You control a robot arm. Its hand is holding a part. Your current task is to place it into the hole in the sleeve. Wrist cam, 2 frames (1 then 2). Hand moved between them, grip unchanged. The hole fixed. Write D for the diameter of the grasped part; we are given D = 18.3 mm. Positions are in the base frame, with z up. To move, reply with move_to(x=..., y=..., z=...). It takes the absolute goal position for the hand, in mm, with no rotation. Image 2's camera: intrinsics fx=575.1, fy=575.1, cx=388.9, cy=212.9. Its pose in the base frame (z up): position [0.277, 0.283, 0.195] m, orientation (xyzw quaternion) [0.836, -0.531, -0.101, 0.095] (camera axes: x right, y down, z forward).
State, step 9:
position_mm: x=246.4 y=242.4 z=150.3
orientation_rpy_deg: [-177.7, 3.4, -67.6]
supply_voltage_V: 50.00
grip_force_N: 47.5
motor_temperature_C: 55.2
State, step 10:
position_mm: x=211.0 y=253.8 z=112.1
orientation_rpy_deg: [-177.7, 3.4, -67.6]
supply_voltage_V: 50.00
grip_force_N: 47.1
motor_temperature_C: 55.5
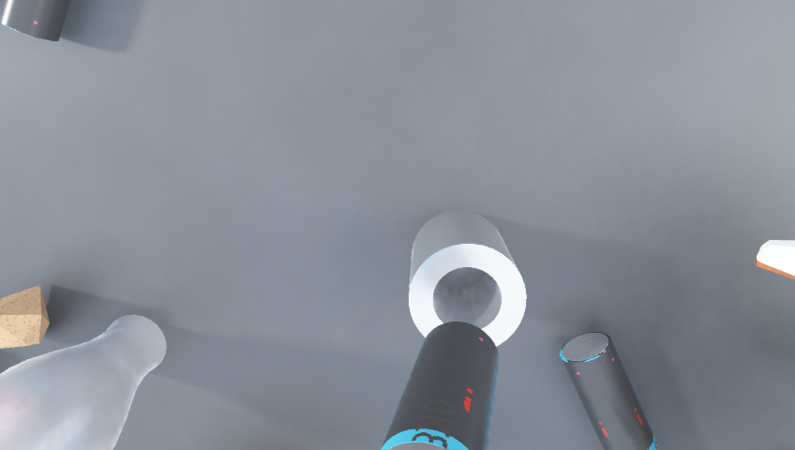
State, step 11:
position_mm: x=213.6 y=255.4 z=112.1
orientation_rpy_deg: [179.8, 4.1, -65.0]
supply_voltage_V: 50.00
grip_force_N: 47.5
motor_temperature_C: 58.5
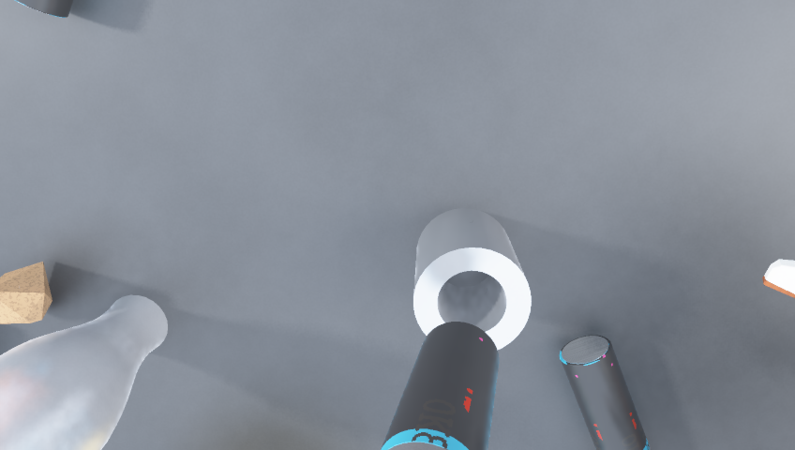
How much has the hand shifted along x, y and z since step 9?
x=-32.8 y=13.0 z=-38.2
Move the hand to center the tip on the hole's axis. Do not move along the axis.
move_to(x=215.7, y=250.9, z=112.1)
